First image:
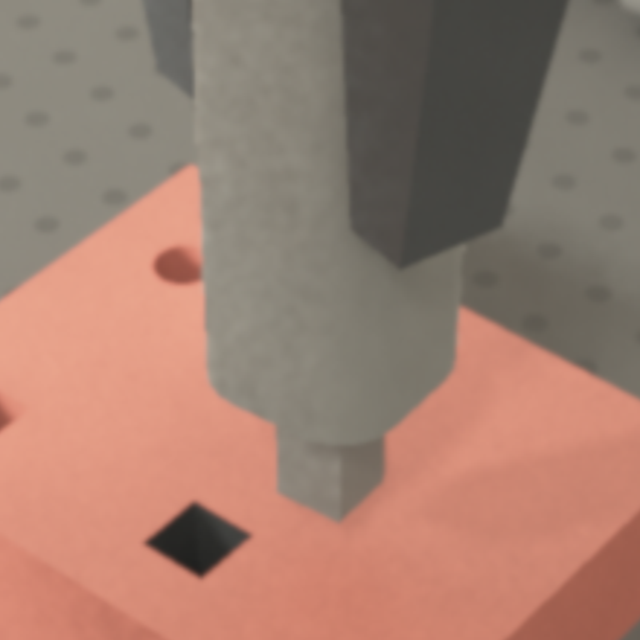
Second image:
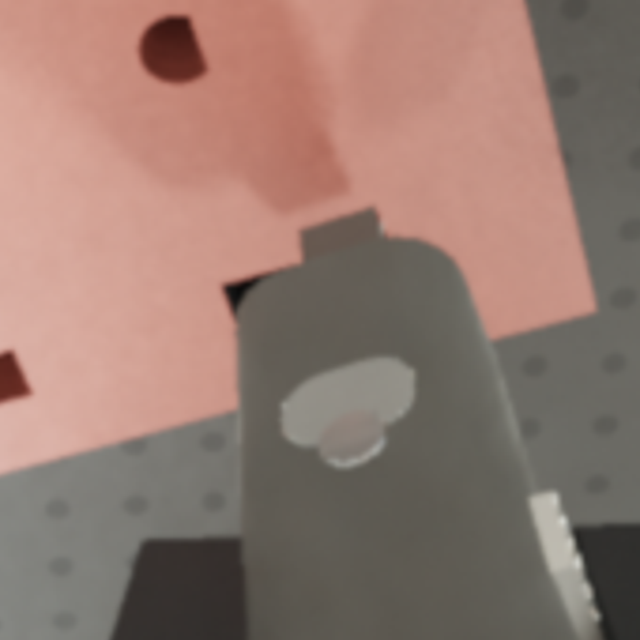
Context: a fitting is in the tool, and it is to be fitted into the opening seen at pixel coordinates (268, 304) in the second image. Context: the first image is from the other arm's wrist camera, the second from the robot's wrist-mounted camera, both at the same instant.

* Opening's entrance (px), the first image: x=197, y=539
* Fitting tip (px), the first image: x=330, y=489
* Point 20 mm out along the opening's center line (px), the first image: x=186, y=377
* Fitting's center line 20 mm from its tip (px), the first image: x=332, y=310
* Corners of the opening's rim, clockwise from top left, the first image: x=141, y=543, x=194, y=499, x=253, y=535, x=201, y=580
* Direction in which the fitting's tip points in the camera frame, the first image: [-0.02, 0.66, 0.75]
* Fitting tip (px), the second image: x=349, y=247
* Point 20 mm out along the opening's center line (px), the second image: x=289, y=462
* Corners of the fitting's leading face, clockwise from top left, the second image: x=297, y=228, x=374, y=202, x=400, y=267, x=324, y=291
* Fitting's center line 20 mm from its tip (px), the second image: x=375, y=400
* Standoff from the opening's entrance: 6.0 mm
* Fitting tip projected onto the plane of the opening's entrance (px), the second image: x=340, y=208
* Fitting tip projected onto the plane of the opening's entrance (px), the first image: x=330, y=534
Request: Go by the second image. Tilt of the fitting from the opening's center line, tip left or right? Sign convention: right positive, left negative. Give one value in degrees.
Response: +2
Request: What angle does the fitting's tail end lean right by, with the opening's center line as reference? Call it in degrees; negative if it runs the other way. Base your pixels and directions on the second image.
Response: -2
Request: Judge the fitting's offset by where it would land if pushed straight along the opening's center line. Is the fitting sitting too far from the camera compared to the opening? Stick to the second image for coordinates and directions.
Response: No
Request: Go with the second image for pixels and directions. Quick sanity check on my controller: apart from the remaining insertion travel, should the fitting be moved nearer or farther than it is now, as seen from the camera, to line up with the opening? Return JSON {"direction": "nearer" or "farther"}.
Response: {"direction": "farther"}
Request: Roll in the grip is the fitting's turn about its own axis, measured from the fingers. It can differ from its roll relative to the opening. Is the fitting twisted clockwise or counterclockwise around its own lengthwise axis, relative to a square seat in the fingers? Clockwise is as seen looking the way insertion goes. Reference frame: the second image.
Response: Counterclockwise
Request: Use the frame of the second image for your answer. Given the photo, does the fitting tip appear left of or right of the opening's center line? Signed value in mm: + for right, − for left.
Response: +8.2
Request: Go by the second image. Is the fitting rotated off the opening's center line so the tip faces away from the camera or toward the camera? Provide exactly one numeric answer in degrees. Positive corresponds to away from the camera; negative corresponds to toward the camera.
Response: +3
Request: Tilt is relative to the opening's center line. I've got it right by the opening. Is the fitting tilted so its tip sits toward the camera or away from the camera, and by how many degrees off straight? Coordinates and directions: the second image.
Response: Tip away from the camera, 3°
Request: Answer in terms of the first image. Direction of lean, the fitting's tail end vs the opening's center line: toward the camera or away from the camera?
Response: Away
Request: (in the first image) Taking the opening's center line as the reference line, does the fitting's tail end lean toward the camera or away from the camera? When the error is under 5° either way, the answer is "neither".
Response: neither
